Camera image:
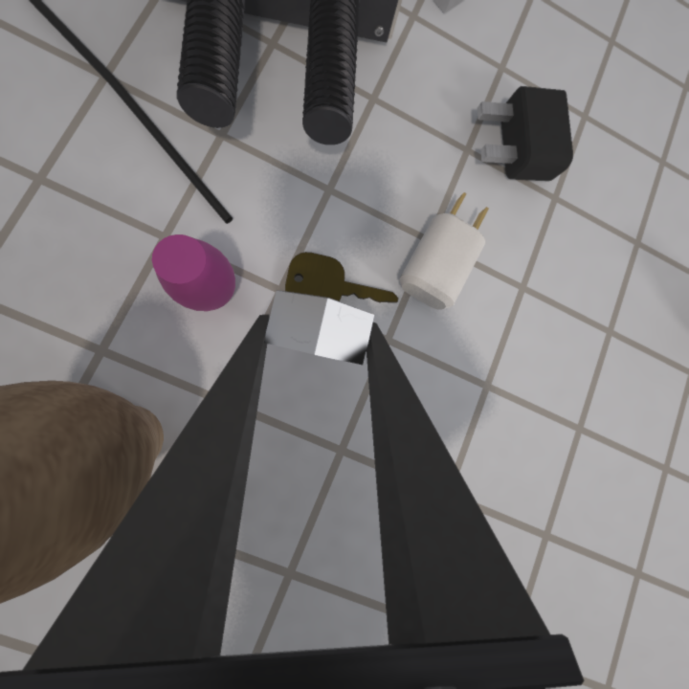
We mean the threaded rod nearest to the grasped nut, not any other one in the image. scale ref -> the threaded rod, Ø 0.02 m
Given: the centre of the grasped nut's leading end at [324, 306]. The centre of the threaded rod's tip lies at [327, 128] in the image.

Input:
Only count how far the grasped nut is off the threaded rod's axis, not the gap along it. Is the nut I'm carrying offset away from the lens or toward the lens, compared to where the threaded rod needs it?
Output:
It's offset toward the lens.

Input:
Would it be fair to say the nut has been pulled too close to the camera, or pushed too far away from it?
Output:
pulled

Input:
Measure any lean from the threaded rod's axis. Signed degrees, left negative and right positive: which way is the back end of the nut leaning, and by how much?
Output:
-10°

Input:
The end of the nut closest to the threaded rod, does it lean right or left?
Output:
It leans right.

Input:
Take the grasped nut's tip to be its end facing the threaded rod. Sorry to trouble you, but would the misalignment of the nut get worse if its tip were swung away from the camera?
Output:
No

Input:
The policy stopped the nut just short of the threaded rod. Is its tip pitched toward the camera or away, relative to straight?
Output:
Its tip is pitched toward the camera.
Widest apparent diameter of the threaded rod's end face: 47 px
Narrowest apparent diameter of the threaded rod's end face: 35 px
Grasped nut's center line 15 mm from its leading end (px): [314, 348]
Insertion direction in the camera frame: [0.05, -0.99, 0.10]
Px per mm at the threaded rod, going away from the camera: 1.9
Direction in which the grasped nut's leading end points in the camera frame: [0.22, -0.97, 0.06]
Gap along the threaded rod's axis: 70.9 mm
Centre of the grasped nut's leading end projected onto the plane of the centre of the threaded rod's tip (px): [335, 117]
